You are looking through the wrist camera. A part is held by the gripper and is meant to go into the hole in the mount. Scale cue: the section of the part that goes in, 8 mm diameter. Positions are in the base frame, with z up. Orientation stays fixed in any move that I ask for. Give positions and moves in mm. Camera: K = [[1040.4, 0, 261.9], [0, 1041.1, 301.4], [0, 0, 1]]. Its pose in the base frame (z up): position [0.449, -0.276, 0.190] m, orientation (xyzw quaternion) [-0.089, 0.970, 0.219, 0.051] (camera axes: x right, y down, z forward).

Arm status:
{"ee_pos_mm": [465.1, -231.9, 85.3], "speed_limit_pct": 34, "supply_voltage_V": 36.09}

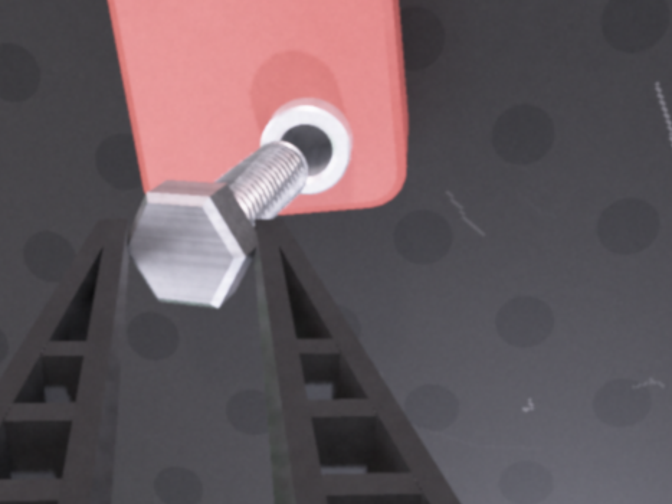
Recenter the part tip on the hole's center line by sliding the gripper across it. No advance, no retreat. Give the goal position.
[463.8, -226.8, 85.3]

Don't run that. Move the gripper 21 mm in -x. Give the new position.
[444.1, -231.9, 85.3]
